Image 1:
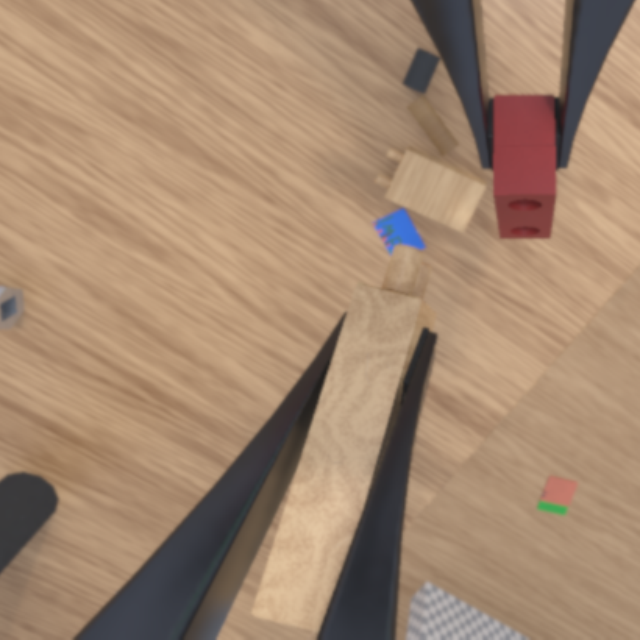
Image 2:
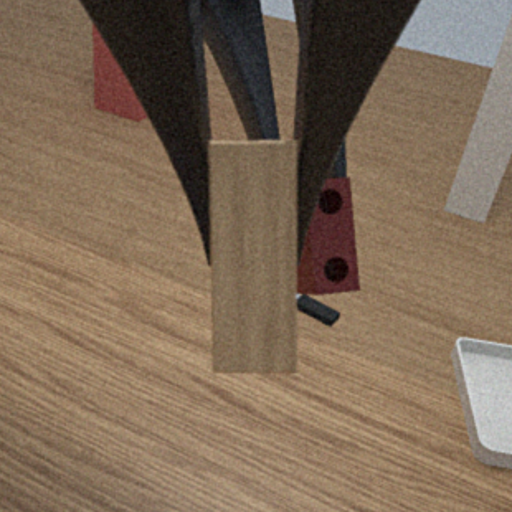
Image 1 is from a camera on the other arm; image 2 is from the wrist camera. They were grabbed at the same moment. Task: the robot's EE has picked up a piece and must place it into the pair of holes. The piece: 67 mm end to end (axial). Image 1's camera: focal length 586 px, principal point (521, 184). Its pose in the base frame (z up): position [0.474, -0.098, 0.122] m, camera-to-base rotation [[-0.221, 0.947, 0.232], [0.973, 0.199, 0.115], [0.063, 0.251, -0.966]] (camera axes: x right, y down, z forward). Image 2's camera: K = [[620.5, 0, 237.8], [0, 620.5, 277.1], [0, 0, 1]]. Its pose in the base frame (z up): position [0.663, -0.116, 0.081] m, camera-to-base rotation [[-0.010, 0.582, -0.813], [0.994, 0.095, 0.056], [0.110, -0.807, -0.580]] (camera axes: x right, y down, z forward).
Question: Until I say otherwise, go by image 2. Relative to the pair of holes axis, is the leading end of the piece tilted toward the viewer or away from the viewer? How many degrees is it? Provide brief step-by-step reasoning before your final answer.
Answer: Leading end at (253, 244)
50 mm back along its center line: (253, 253)
If it were straight, that would be at (316, 231)
The difference has a component of 63.2 px toward the viewer
At about 5.3 px/mm, that's 63.2 / 5.3 = 11.9 mm
Its tail end leans asin(11.9 / 50) = 14° that way, so its leading end points away from the viewer
So: 14° away
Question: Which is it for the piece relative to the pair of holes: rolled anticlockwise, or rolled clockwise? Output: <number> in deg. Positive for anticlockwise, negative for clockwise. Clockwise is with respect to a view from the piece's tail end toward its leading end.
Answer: -4
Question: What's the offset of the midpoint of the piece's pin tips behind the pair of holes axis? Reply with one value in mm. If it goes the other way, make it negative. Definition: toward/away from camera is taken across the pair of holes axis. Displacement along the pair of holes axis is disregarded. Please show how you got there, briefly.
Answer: Image 2: leading end at (253, 244), pair of holes at (333, 235)
Image 1: leading end at (415, 255), pair of holes at (525, 219)
Let g be the gap along the axis, d the offset away from image 2's camera, and s the offset downward in image 2
s ≈ -1.7 mm
In image 2 it looks -20.7 mm out along the axis: 0.36 g + 0.93 d + 0.01 s = -20.7
In image 1 it looks 8.3 mm out along the axis: 0.95 g - 0.03 d + 0.31 s = 8.3
Solving: g = 8.5 mm, d = -25.5 mm
So: -25.5
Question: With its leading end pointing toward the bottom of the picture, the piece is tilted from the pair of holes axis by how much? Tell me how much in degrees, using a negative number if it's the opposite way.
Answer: -2
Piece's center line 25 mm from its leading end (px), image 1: (382, 366)
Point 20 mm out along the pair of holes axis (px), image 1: (525, 305)
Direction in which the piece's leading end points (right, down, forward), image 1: [0.23, -0.93, 0.30]
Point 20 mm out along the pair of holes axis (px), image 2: (361, 230)
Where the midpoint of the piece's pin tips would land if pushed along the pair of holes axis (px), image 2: (246, 246)
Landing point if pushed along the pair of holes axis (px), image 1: (417, 221)
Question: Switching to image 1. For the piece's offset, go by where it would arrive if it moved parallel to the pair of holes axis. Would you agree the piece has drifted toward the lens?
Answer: No
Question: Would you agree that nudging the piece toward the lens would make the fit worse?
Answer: No
